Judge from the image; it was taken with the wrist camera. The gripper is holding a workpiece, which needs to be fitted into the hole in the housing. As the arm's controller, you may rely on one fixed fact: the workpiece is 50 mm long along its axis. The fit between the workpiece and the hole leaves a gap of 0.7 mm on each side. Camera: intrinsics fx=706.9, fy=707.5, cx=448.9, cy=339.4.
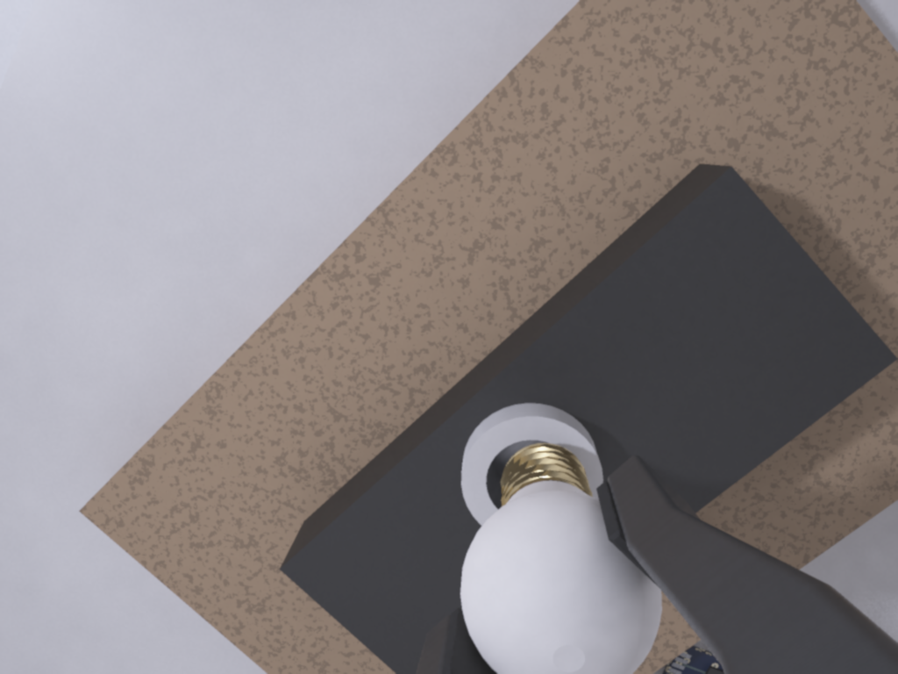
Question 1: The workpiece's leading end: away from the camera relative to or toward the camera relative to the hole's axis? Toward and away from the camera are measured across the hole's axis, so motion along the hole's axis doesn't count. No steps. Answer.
toward
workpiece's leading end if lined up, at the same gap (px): (532, 488)
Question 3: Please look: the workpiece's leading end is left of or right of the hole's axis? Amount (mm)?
right, 2.4 mm
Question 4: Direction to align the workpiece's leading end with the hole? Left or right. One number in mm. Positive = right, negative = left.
-2.4
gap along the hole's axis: 2.8 mm
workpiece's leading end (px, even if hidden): (543, 480)
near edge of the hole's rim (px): (526, 440)
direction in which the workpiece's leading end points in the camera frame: [0.06, -0.26, 0.96]
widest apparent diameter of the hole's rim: 92 px
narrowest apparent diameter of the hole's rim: 83 px
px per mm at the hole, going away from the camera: 4.6
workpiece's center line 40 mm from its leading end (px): (562, 609)
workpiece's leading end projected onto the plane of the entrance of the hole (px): (542, 474)
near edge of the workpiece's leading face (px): (539, 444)
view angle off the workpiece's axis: 27°
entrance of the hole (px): (531, 482)
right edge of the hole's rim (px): (577, 477)
